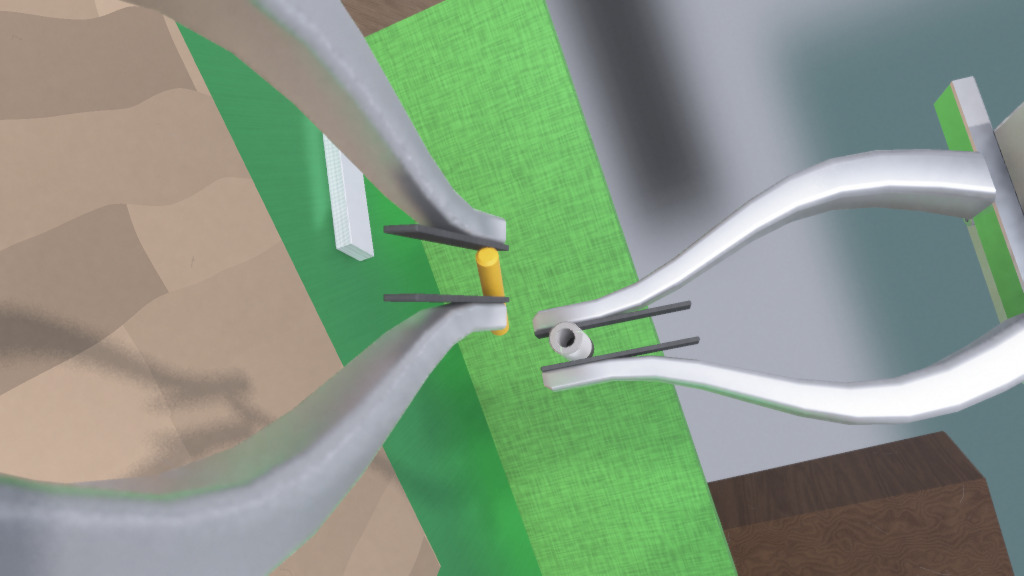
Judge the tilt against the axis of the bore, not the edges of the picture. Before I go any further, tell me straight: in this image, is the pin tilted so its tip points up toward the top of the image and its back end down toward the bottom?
No

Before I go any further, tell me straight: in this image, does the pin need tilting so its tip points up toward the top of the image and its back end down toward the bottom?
Yes

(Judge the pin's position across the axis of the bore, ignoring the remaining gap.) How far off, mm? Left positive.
12.7 mm

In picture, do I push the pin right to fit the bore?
Yes

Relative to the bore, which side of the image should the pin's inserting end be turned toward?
Right

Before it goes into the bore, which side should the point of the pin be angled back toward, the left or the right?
It should be angled back toward the right.
